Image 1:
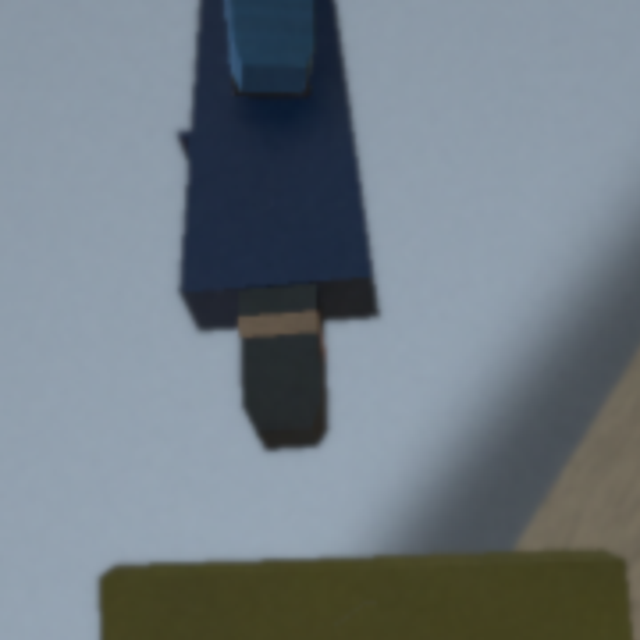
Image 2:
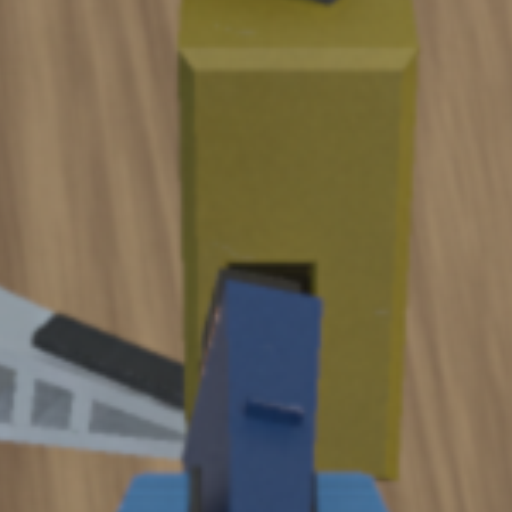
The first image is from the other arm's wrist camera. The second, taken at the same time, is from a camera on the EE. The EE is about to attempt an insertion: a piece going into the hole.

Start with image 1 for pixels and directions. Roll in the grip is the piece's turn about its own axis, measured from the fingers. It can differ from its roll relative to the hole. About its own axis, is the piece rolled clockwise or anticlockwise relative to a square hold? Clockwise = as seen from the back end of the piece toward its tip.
clockwise
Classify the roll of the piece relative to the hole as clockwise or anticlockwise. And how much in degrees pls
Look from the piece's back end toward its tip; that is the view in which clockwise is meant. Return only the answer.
12.9° clockwise
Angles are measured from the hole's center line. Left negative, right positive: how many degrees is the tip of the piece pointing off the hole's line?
-1.5°
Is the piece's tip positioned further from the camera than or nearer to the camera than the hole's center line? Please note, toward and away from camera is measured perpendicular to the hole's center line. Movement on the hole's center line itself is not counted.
nearer
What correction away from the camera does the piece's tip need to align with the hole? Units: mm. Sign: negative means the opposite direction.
2.6
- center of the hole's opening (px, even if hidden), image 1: (374,574)
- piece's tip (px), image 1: (287,440)
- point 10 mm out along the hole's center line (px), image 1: (366,463)
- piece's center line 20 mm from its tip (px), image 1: (279,219)
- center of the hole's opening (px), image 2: (269,302)
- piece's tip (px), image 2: (250,298)
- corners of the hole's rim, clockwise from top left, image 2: (226,264), (313,264), (312,339), (226,339)
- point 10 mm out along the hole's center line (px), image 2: (270,361)
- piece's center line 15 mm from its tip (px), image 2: (250,400)
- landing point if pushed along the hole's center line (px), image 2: (250,231)
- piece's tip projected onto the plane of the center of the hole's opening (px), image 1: (296,572)
